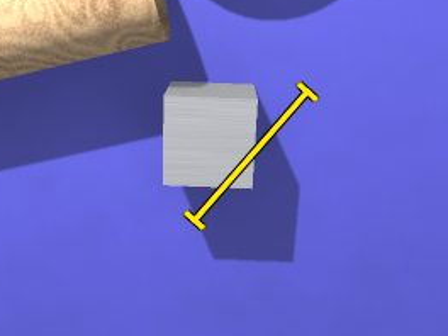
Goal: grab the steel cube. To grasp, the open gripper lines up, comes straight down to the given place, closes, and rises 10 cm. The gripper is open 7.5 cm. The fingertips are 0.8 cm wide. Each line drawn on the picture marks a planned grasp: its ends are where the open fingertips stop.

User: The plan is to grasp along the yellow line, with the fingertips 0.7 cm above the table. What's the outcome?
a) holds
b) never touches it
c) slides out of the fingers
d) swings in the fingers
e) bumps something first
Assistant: c
